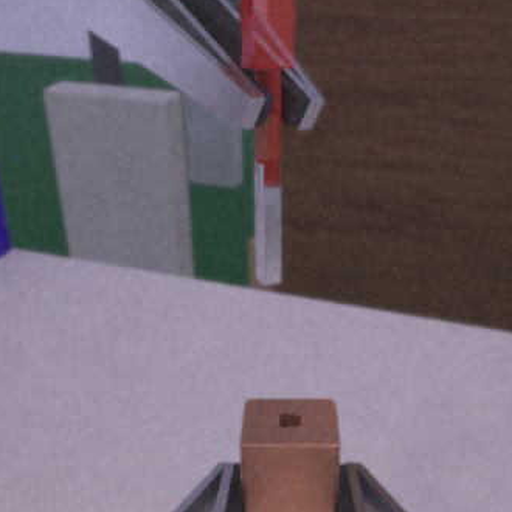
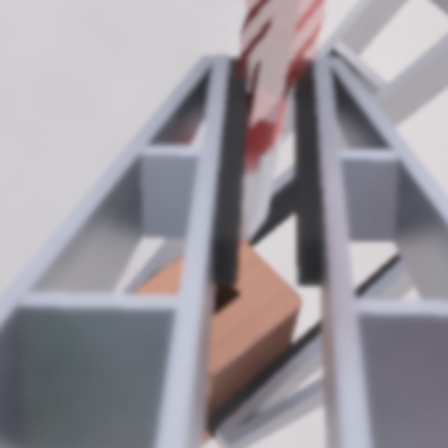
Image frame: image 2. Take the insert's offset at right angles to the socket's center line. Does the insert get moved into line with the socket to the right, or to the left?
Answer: left
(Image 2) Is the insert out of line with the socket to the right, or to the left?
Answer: right
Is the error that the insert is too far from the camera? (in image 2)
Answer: No
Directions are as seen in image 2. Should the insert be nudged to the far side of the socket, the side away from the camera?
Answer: Yes
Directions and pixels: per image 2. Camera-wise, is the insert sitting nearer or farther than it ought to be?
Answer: nearer
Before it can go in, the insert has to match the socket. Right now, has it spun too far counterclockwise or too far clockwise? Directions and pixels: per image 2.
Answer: counterclockwise
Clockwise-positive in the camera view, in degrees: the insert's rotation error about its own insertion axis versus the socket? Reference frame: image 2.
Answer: -16.5°
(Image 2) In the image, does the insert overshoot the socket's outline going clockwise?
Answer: No.
